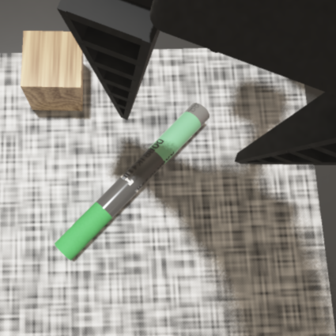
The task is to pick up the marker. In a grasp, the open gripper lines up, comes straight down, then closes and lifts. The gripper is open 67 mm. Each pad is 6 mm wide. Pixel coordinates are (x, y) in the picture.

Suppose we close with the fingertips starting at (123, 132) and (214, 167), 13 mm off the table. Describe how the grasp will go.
It slips out of the fingers as they lift.
